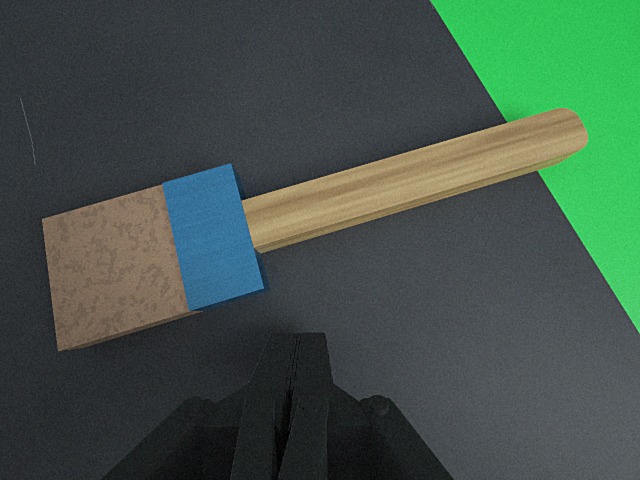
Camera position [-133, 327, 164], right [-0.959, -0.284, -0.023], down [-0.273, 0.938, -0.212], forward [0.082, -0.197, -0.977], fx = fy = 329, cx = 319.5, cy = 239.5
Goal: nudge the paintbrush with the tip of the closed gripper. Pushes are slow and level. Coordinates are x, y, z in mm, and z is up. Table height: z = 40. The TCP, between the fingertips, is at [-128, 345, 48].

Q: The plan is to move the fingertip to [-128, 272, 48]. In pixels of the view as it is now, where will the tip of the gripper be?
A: [354, 164]

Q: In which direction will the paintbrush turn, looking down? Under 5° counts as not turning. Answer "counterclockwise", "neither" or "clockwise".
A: counterclockwise

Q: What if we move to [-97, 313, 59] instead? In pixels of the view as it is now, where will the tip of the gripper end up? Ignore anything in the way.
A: [233, 236]

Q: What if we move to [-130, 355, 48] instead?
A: [295, 392]

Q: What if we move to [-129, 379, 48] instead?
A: [268, 467]
